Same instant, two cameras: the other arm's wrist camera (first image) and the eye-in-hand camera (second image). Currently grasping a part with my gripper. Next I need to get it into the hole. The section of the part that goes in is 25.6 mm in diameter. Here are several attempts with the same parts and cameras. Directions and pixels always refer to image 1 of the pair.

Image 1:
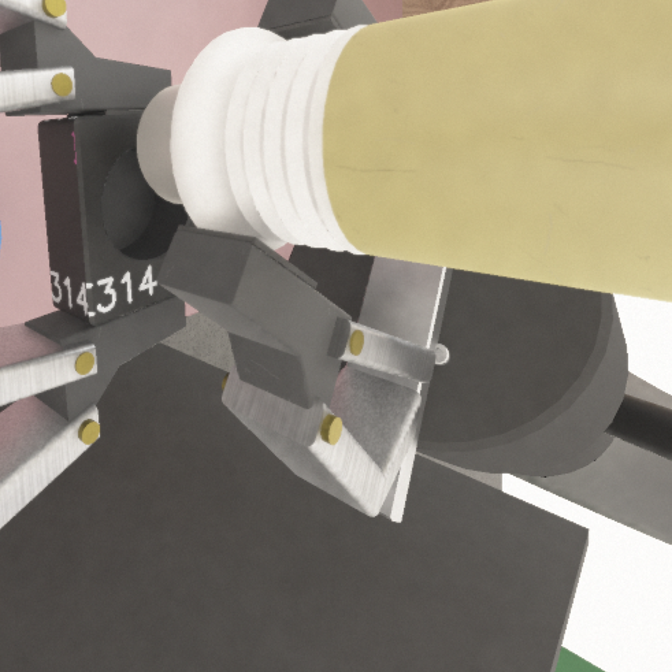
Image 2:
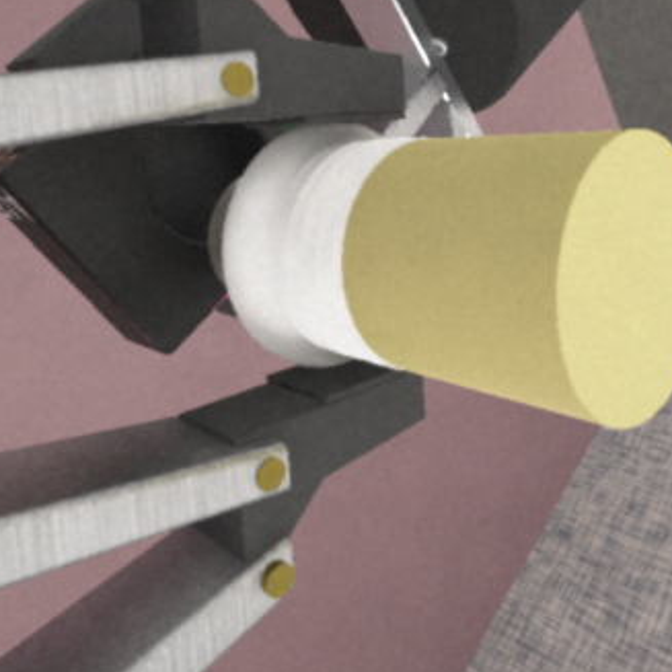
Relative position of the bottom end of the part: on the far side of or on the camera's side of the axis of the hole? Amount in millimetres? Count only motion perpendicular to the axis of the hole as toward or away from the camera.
1 mm to the far side

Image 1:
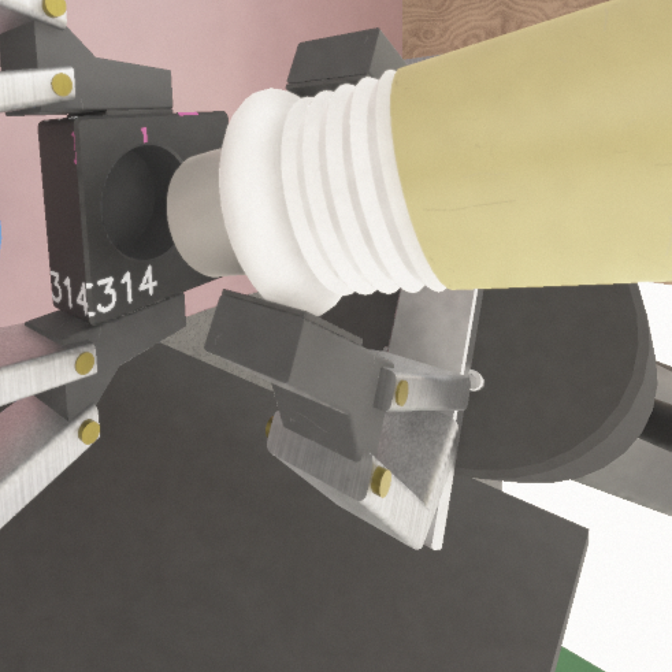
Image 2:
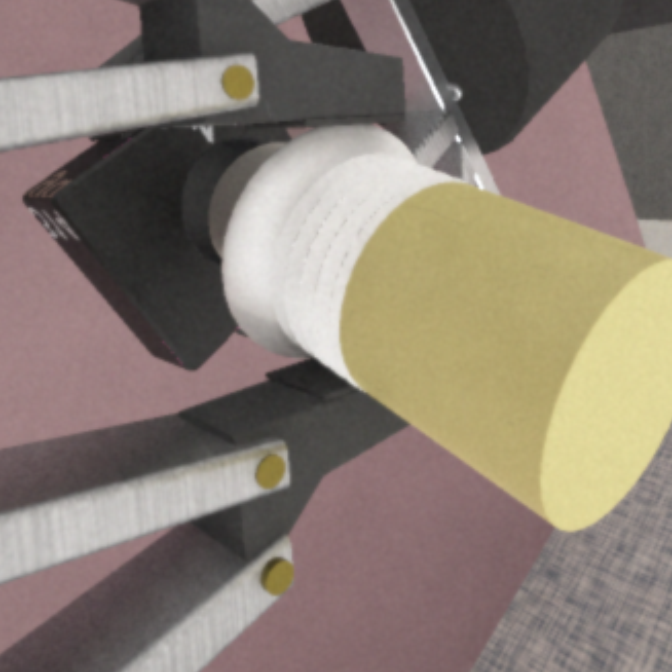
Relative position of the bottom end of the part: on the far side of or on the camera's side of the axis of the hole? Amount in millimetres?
3 mm to the far side

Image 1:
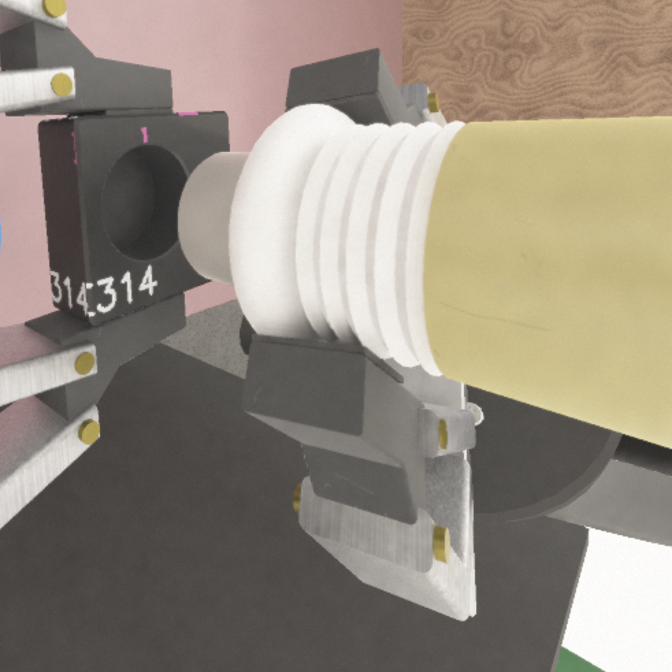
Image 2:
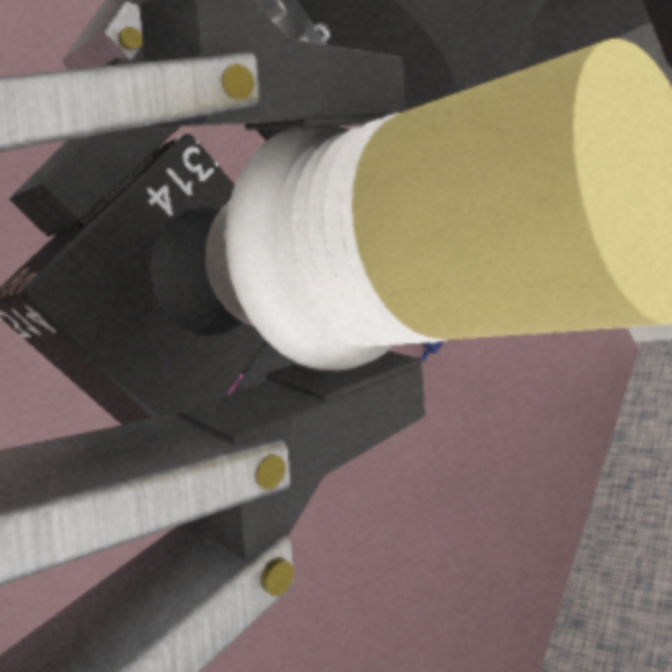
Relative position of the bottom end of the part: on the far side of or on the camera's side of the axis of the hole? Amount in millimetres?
2 mm to the far side
